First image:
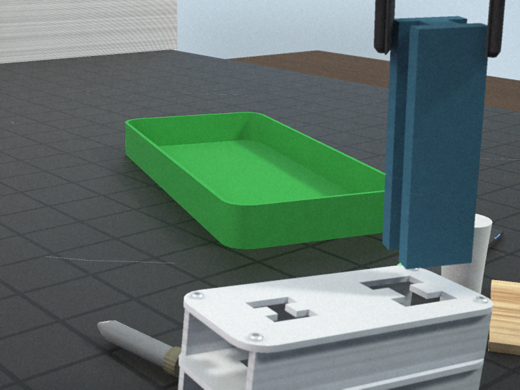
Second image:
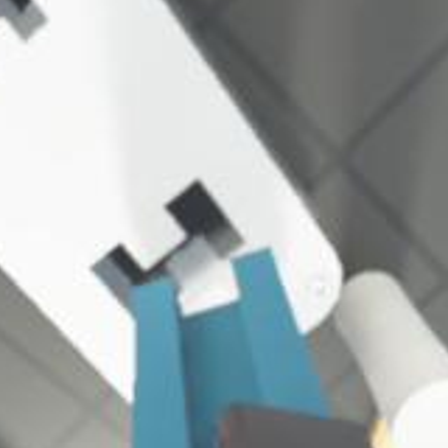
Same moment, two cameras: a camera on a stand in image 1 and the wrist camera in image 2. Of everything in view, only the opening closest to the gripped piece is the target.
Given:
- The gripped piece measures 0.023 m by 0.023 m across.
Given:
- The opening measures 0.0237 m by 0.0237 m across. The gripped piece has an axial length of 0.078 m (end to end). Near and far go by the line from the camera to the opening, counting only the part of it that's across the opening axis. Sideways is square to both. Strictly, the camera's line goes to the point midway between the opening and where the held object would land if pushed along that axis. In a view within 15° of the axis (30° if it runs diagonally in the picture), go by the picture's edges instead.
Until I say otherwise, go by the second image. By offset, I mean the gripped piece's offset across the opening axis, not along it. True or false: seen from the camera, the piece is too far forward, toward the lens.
False
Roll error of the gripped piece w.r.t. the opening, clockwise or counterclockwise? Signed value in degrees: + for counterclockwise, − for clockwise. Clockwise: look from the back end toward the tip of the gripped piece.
-21
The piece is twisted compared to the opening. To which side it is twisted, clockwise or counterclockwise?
Clockwise
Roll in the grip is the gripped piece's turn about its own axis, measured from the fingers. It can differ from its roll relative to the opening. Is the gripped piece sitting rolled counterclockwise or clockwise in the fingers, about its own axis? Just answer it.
Counterclockwise
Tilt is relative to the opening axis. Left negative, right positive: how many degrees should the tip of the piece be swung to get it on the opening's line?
-4°
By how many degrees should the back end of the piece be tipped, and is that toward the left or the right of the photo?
4°, toward the right.
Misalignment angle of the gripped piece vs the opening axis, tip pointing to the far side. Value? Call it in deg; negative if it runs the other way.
+8
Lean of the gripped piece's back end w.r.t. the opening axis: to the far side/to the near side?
Near side
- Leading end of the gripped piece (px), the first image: [425, 252]
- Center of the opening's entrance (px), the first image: [407, 290]
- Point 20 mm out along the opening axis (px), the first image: [416, 234]
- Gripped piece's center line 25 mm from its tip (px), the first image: [429, 183]
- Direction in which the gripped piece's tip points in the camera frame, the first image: [0.01, 0.94, 0.33]
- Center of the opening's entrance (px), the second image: [182, 274]
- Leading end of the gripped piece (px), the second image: [219, 332]
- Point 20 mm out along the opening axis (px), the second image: [201, 328]
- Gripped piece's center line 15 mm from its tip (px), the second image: [225, 368]
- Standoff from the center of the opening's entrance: 12.7 mm
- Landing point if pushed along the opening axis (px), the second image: [206, 299]
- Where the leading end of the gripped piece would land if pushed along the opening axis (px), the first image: [420, 287]
